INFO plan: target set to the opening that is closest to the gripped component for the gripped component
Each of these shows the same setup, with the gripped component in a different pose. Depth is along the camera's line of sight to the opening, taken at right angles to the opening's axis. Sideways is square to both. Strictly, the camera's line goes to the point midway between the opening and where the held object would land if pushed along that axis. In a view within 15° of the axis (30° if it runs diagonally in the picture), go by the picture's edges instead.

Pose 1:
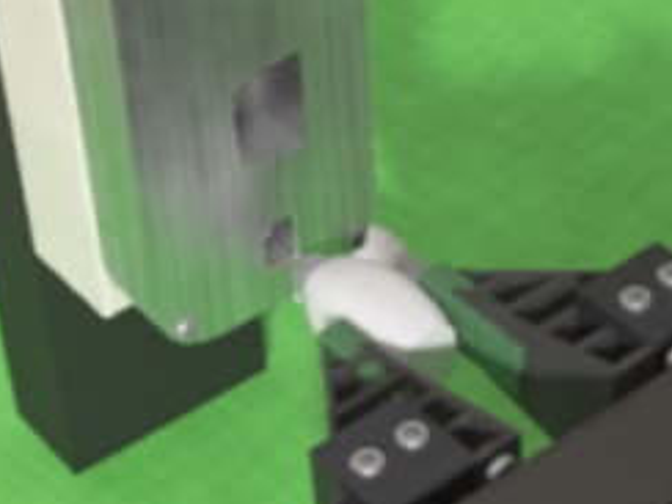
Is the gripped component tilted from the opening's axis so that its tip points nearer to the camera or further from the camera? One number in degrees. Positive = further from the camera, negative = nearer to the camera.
+2
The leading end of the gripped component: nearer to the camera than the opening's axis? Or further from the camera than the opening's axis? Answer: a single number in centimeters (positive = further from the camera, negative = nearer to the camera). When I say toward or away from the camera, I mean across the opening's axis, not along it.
+0.43
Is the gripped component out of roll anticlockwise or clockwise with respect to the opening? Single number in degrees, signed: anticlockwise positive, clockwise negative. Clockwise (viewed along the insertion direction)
+1
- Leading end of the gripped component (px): [301, 272]

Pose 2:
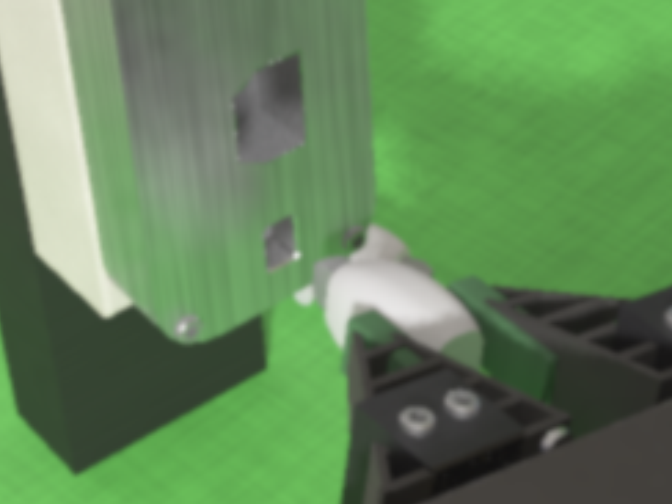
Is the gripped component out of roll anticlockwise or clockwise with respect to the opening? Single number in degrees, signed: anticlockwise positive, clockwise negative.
-12
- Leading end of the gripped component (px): [321, 273]

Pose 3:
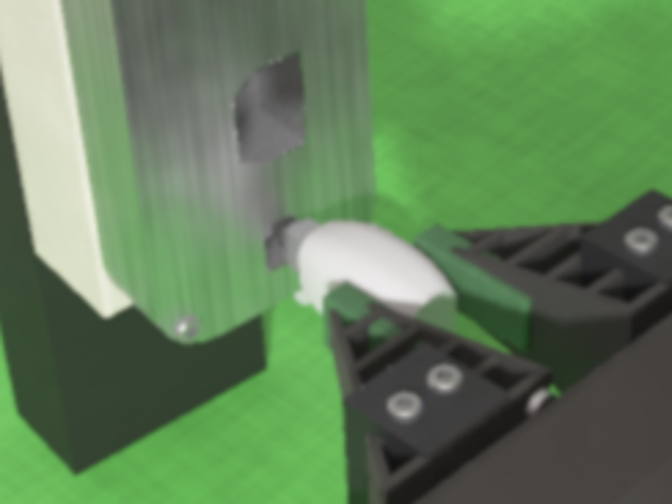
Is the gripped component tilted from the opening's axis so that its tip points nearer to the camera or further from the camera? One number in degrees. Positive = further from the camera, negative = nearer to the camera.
-3
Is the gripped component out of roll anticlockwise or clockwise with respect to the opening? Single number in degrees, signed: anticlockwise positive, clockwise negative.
-2
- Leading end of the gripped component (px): [290, 237]

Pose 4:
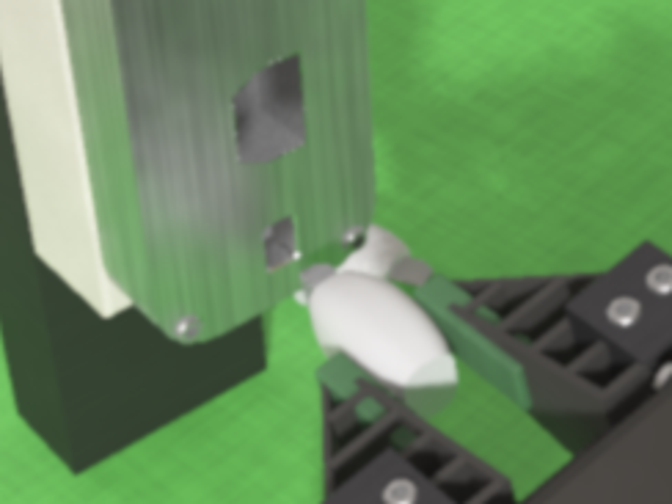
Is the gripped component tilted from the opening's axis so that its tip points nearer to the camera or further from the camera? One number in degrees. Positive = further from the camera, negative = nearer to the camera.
+2
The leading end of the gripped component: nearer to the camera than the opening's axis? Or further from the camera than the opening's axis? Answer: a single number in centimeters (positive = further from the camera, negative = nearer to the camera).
+0.30
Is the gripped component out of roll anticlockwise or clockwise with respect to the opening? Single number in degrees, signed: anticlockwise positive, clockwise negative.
+5
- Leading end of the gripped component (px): [310, 280]

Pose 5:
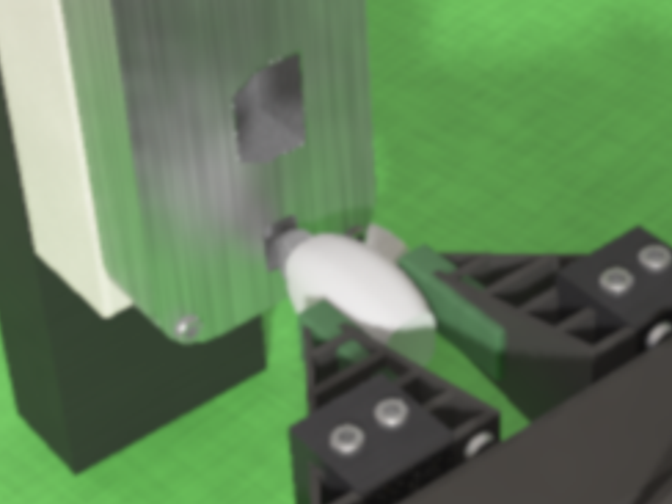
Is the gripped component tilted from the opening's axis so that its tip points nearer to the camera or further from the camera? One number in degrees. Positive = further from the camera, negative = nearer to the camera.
0
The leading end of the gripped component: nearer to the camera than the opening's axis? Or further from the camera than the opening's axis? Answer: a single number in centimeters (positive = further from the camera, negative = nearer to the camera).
0.00
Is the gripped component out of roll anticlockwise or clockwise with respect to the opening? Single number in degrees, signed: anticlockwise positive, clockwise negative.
0
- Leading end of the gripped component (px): [284, 246]

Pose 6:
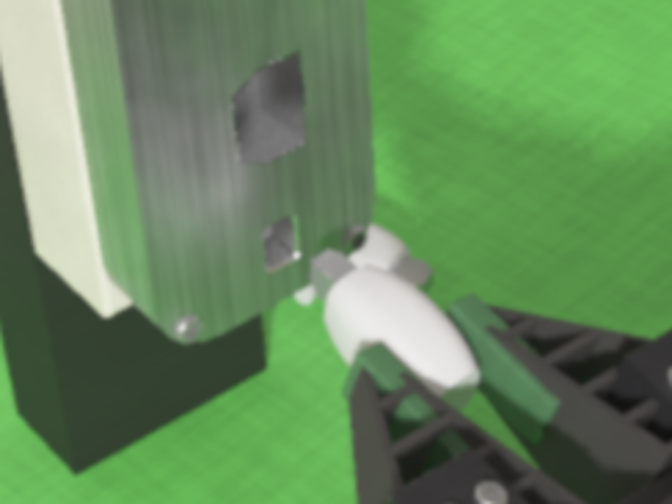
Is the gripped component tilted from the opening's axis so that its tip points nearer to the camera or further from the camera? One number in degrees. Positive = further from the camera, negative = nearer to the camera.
-15
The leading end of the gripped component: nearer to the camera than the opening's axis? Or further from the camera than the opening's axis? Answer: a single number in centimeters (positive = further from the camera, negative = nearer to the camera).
+0.07
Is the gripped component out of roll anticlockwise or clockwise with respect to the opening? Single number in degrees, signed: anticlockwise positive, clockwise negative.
+3
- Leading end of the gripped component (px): [319, 264]

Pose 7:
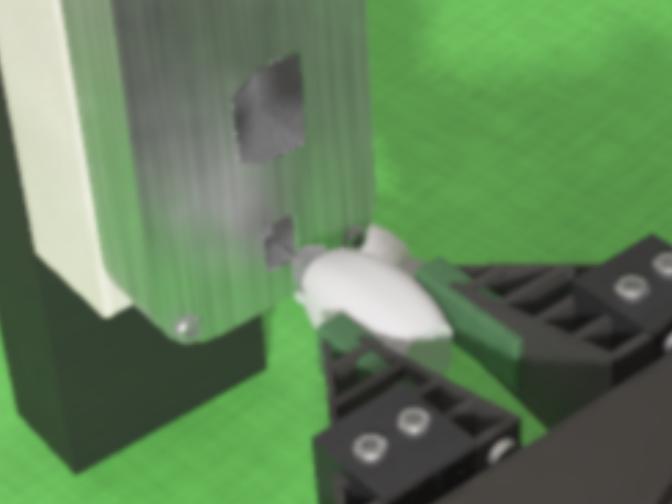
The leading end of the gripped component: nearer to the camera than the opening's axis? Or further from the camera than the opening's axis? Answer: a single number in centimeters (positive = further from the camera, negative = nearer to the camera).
+0.50
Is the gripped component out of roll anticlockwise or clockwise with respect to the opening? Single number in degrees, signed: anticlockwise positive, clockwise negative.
0
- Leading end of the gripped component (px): [300, 261]

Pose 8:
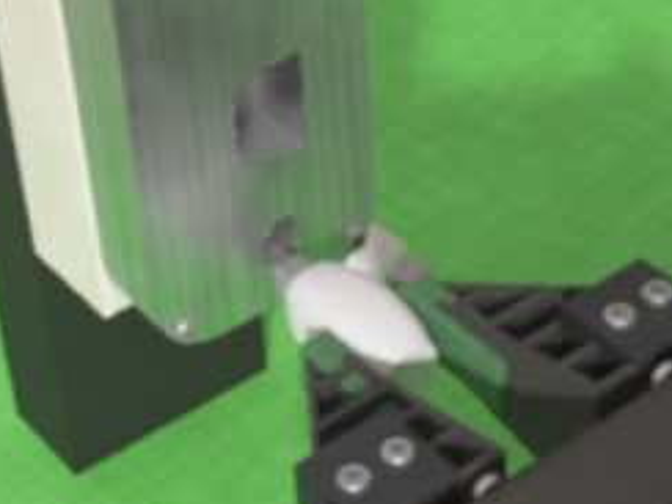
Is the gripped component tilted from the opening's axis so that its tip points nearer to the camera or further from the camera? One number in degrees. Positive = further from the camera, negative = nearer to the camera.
-1
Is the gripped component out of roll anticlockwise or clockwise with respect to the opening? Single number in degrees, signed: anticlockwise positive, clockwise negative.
0
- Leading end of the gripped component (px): [284, 272]
